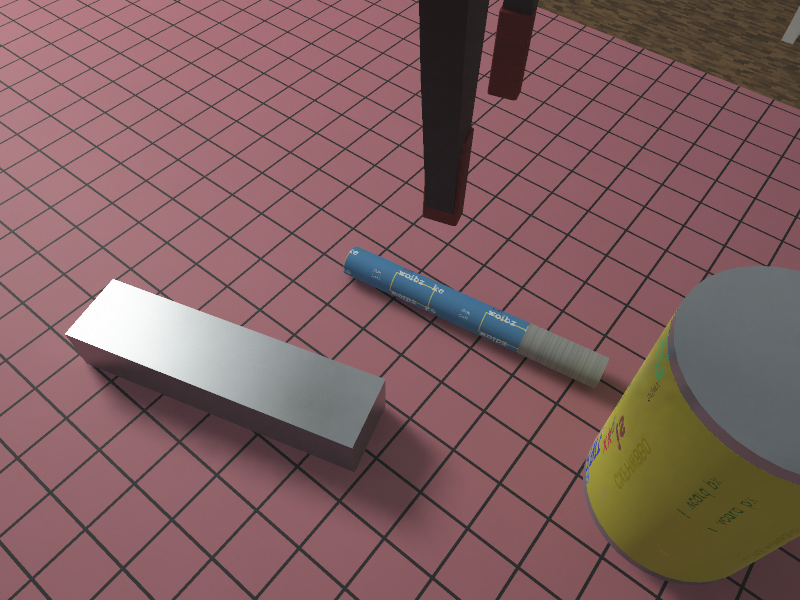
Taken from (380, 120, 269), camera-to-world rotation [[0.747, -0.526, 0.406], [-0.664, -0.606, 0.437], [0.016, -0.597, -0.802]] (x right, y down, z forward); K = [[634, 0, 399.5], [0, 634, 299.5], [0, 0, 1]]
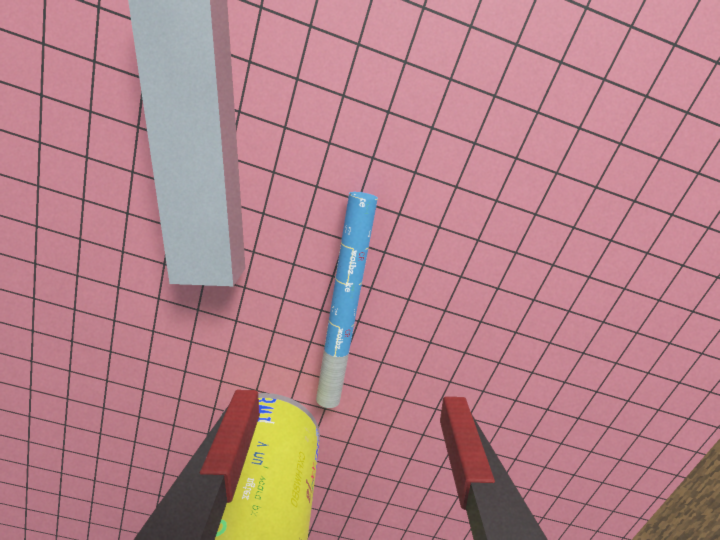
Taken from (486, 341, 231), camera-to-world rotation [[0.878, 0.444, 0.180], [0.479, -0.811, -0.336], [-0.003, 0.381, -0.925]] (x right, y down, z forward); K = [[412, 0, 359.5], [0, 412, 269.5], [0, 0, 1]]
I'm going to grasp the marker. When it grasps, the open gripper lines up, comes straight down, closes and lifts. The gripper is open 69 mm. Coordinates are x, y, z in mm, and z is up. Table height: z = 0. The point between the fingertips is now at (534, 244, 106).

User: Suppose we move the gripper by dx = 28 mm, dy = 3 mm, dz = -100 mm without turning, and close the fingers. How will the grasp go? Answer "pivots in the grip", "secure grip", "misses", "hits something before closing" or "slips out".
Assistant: hits something before closing

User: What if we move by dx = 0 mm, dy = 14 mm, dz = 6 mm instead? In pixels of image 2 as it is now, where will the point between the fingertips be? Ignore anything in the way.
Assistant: (368, 391)

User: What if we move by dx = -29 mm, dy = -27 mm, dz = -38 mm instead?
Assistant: (271, 366)

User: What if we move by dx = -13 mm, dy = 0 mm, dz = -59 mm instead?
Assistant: (330, 316)

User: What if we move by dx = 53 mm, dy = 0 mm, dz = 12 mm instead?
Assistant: (474, 482)
